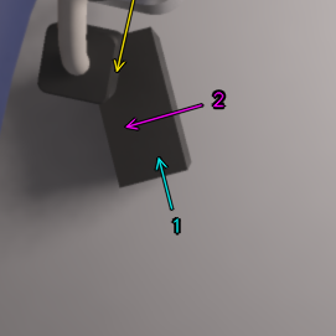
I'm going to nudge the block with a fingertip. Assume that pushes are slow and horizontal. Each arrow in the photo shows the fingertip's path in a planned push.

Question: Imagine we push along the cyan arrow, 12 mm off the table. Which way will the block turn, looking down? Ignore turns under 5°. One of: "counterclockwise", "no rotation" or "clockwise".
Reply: no rotation
